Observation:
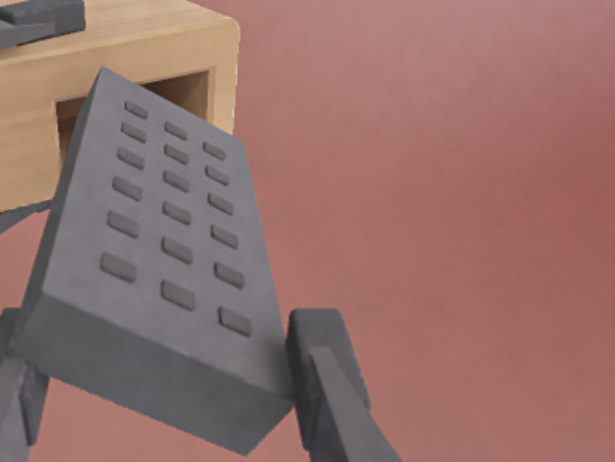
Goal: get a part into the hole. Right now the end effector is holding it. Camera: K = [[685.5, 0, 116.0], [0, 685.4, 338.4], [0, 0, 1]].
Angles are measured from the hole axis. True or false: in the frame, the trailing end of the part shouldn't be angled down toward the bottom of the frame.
True

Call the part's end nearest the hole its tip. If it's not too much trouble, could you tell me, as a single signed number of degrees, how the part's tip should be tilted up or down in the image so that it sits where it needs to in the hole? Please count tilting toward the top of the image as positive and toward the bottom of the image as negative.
-18°

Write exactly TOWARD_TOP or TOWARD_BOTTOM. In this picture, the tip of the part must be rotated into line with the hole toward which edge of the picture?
TOWARD_BOTTOM

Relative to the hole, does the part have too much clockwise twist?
Yes.

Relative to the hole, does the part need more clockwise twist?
No.

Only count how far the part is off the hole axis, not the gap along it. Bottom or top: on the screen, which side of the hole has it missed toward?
top

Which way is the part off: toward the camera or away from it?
Toward the camera, 4.3 mm.

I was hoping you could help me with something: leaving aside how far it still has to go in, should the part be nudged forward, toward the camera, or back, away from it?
back

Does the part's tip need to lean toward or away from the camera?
It needs to lean toward the camera.

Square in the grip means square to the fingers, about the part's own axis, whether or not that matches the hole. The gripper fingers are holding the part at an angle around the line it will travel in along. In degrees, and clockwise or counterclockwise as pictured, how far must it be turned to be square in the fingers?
29 degrees, counterclockwise
